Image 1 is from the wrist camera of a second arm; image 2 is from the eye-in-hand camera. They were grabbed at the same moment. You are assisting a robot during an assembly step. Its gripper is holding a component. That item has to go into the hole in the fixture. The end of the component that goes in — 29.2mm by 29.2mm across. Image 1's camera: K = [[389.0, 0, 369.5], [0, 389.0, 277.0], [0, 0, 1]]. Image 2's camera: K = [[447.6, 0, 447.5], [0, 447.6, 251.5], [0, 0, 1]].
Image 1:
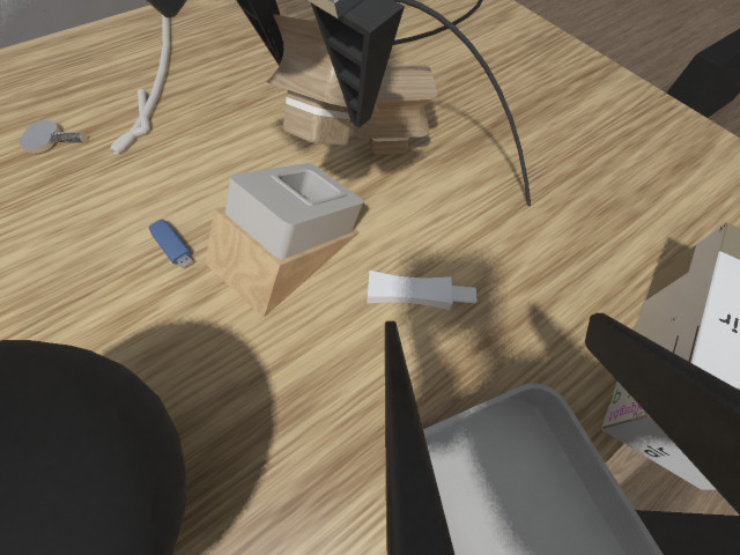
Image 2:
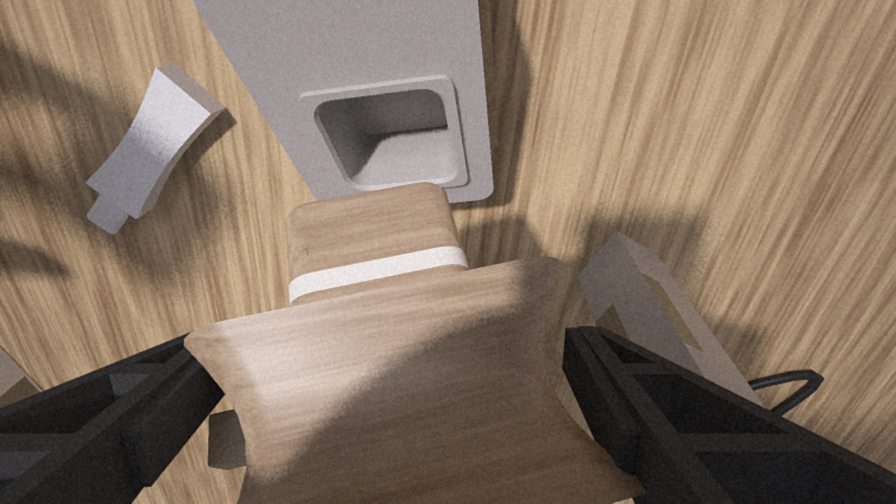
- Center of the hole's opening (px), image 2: (391, 146)
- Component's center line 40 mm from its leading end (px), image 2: (412, 442)
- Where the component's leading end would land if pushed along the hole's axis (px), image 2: (384, 124)
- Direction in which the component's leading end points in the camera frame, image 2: [-0.23, -0.85, 0.48]
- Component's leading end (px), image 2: (374, 234)
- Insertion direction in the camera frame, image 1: [-0.35, 0.74, 0.58]
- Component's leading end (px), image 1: (315, 137)

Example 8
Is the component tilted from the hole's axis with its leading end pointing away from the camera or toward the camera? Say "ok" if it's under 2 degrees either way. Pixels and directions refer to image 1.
Toward

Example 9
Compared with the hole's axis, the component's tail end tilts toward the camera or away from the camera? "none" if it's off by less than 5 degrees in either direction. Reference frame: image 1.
Away
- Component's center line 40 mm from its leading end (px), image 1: (328, 60)
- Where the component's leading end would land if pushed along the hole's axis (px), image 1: (301, 185)
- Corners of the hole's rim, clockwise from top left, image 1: (276, 175), (309, 169), (341, 192), (310, 201)

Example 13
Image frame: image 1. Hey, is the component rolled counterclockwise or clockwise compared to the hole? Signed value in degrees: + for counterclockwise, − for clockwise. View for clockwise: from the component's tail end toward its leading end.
-8
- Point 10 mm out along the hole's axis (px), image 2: (389, 176)

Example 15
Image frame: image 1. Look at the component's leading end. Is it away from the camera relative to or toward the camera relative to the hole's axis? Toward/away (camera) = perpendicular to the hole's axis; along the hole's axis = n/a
Toward

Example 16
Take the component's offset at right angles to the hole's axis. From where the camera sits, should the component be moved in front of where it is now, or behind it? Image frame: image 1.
behind
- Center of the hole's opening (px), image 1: (309, 184)
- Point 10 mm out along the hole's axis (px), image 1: (314, 170)
